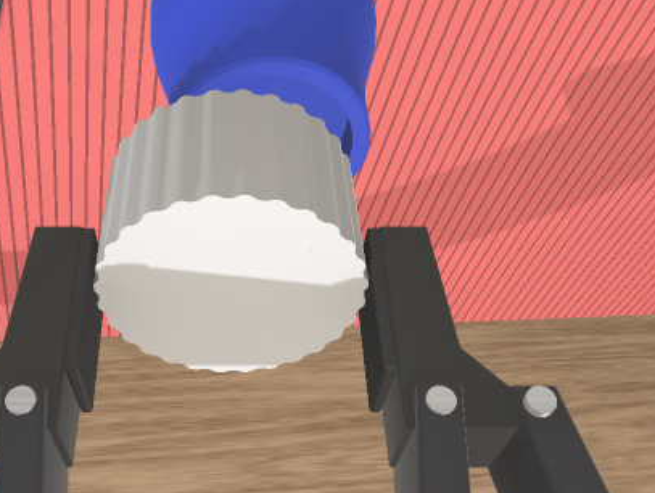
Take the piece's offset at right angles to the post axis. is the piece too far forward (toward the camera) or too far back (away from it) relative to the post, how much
too far back, 2.2 mm

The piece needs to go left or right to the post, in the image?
Right
